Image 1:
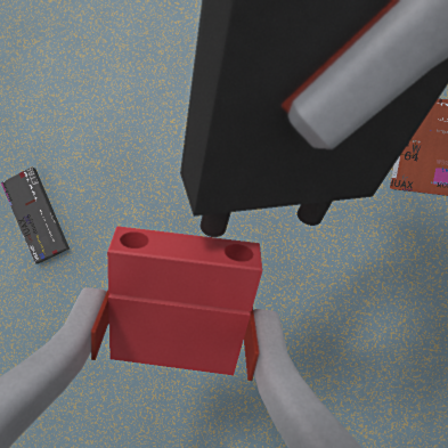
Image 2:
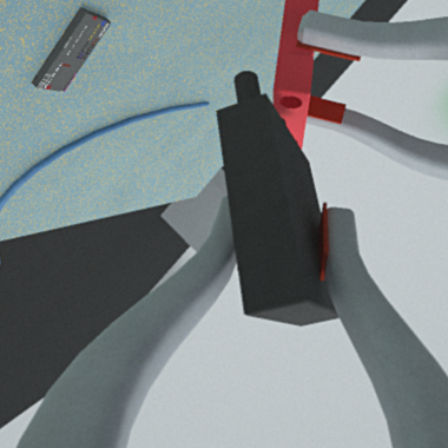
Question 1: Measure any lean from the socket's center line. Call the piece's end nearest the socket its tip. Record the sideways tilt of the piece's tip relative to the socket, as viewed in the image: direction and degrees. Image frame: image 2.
Left, 16°
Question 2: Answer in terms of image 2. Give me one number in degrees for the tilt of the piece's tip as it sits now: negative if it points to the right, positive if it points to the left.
+16°
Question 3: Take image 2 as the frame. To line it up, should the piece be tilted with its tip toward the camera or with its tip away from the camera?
Tilt it 3° with its tip toward the camera.
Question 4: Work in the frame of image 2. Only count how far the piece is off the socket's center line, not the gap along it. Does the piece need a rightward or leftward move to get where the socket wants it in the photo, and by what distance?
Rightward, 9.5 mm
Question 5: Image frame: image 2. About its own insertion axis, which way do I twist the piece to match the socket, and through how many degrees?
Clockwise, through 19 degrees.
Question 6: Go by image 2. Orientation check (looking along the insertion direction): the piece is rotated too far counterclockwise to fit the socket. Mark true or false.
True
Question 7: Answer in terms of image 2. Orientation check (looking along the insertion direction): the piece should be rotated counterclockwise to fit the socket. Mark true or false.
False
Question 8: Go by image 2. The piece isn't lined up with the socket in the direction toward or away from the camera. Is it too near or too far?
Too near
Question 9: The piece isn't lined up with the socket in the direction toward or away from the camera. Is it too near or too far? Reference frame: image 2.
Too near
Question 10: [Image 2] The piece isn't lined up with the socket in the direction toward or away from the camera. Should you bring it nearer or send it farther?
Farther
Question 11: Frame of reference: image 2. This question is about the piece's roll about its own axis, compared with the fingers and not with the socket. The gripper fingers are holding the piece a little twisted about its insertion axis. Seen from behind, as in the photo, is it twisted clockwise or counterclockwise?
Counterclockwise
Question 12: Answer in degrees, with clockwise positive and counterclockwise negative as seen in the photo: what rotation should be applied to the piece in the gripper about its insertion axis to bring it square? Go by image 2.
+19°
